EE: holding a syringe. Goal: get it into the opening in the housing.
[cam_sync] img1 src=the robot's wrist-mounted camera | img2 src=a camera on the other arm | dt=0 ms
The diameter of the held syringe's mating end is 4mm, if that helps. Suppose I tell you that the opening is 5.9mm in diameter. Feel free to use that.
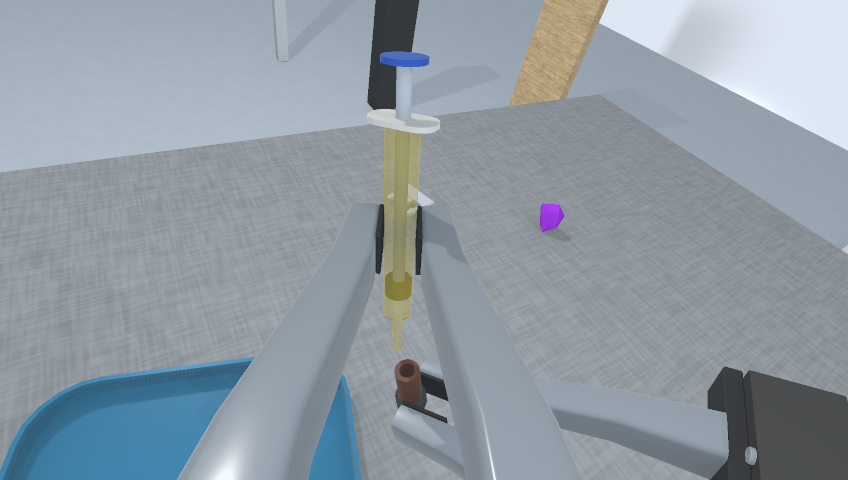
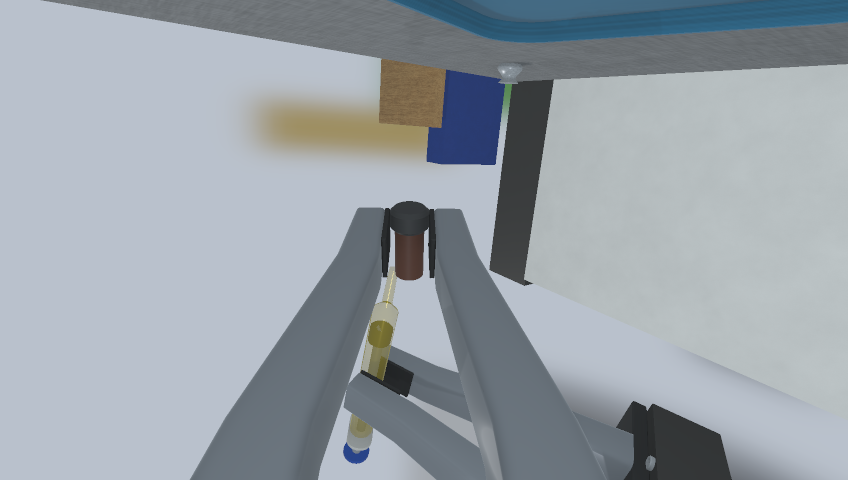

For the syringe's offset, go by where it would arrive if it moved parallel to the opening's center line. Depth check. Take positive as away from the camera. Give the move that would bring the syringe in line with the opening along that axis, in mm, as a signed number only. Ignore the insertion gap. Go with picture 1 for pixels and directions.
-8.5

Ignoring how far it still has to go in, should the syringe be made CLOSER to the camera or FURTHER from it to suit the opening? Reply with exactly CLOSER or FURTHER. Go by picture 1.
CLOSER

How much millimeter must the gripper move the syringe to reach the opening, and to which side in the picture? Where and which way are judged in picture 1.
2.5 mm to the right

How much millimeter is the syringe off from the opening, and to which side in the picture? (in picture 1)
2.5 mm to the left

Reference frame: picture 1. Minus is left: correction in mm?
2.5 mm

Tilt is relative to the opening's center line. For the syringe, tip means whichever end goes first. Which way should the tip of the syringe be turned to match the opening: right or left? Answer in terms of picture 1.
Right

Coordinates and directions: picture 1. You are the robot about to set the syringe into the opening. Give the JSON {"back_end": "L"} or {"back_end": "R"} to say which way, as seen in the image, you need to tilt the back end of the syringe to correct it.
{"back_end": "L"}

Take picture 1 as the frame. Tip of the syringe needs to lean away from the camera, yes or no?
Yes

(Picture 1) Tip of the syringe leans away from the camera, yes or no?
No
